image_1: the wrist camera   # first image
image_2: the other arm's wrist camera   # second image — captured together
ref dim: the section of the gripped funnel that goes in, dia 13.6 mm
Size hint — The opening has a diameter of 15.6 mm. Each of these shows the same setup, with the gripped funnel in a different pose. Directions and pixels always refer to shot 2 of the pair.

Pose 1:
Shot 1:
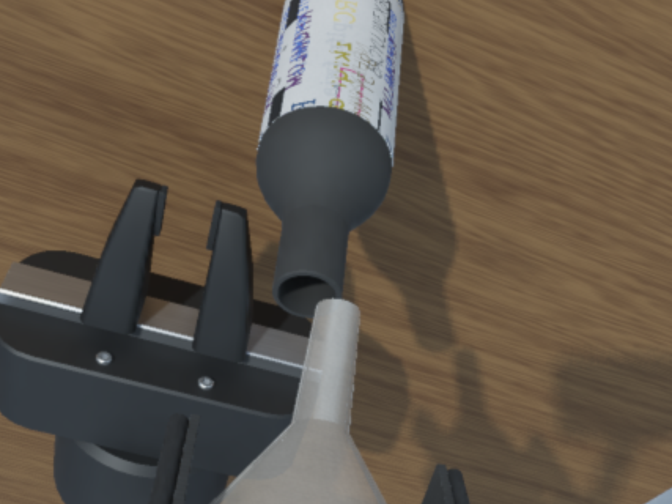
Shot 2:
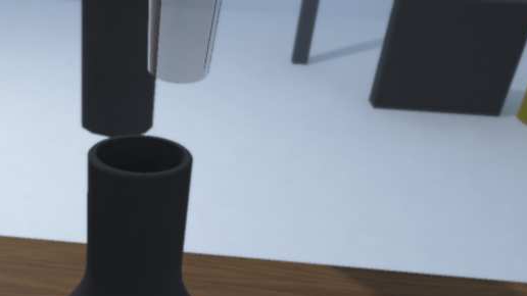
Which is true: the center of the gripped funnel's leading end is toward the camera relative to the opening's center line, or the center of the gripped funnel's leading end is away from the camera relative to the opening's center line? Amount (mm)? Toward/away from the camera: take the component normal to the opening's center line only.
Away, 11 mm

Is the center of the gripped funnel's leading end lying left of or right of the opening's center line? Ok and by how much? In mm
Right, 6 mm

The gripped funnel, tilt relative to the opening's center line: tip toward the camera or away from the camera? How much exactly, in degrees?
Away, 10°
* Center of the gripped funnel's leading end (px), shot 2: (178, 69)
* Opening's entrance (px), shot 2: (140, 153)

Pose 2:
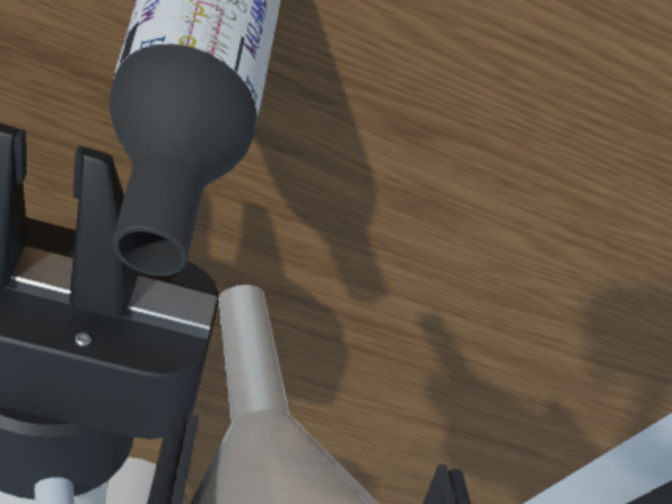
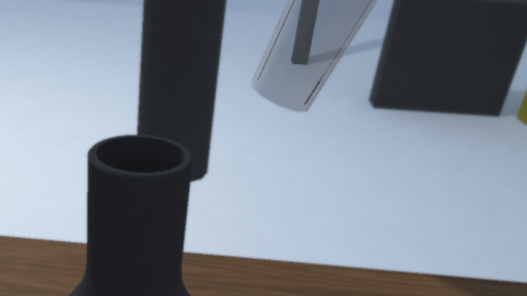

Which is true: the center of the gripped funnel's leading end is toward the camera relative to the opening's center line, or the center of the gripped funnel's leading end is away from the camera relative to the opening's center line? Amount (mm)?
Away, 8 mm

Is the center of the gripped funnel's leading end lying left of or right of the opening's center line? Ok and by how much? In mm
Right, 23 mm

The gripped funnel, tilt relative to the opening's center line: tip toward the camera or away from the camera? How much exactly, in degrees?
Away, 2°
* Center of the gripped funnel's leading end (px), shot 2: (279, 95)
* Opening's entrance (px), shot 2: (140, 153)

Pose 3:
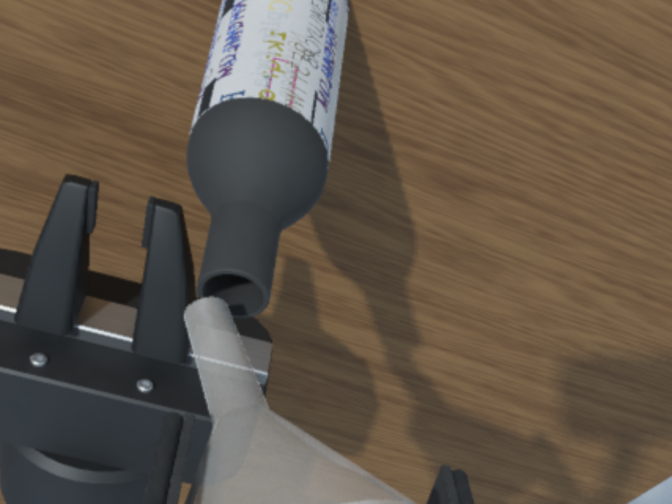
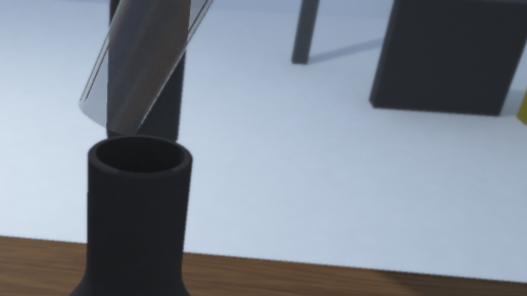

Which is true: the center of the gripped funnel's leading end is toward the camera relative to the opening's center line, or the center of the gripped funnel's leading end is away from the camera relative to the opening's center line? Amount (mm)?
Toward, 1 mm

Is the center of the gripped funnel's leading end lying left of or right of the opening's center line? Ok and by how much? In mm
Left, 6 mm

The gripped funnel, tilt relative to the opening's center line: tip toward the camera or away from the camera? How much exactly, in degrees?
Toward, 2°
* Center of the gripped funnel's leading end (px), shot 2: (107, 117)
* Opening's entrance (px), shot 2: (140, 153)

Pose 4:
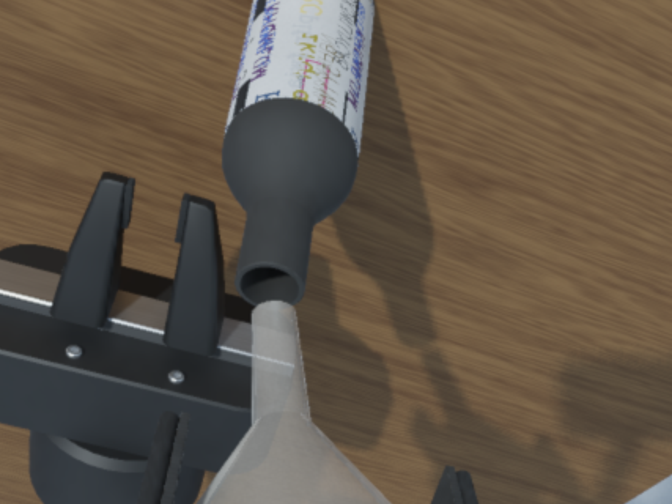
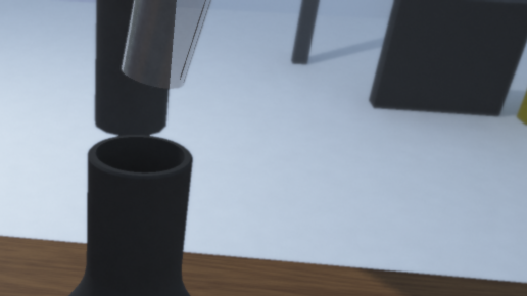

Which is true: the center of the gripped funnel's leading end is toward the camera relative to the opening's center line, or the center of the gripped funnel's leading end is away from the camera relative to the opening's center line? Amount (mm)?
Away, 5 mm

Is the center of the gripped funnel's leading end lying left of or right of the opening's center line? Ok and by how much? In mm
Right, 1 mm

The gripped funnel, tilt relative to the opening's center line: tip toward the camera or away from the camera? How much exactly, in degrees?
0°
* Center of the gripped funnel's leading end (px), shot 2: (152, 76)
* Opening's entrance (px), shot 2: (140, 153)
